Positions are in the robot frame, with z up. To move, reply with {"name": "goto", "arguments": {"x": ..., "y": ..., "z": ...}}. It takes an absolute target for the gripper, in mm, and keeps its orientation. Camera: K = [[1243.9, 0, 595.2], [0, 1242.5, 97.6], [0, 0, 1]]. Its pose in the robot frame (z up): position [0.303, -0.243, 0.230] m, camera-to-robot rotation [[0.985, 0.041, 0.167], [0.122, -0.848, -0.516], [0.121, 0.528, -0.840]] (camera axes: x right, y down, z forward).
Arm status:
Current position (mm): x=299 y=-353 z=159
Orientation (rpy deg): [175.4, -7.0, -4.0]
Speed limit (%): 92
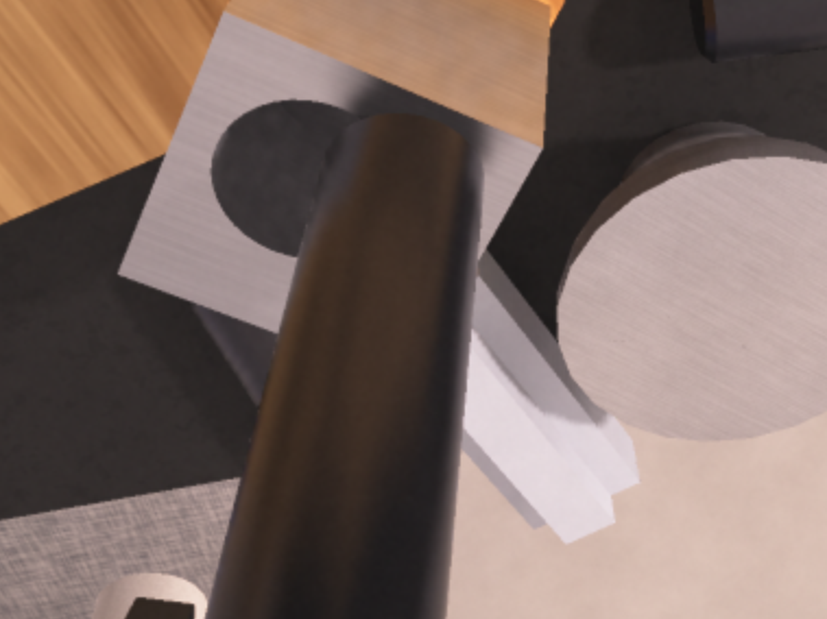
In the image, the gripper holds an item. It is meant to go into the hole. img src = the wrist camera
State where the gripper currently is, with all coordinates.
x=299 y=-353 z=159

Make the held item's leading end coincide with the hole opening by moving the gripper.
{"name": "goto", "arguments": {"x": 285, "y": -359, "z": 154}}
